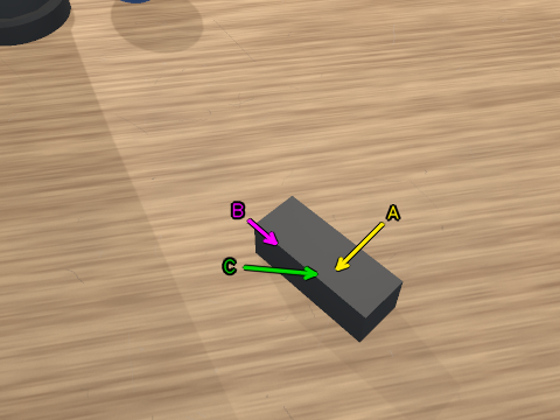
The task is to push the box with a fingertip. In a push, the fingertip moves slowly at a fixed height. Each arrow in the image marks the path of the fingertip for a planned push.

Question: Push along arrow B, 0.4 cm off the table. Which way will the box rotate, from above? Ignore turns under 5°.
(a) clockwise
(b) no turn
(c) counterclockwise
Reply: b
